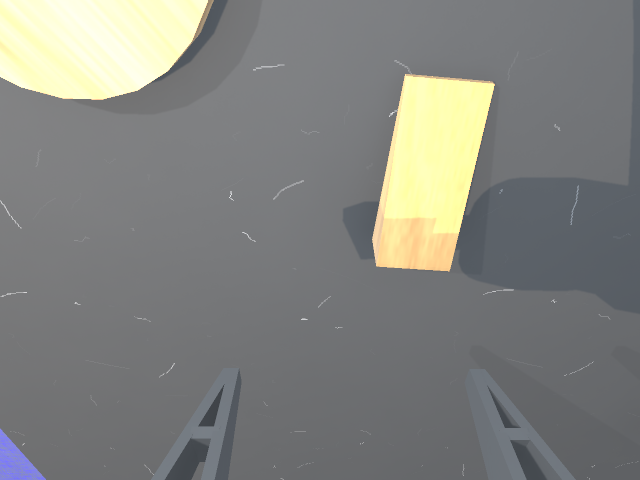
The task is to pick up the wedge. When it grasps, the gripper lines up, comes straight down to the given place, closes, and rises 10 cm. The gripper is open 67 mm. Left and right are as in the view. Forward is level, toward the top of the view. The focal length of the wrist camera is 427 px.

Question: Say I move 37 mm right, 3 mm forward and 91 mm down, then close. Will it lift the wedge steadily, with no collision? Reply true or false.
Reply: true
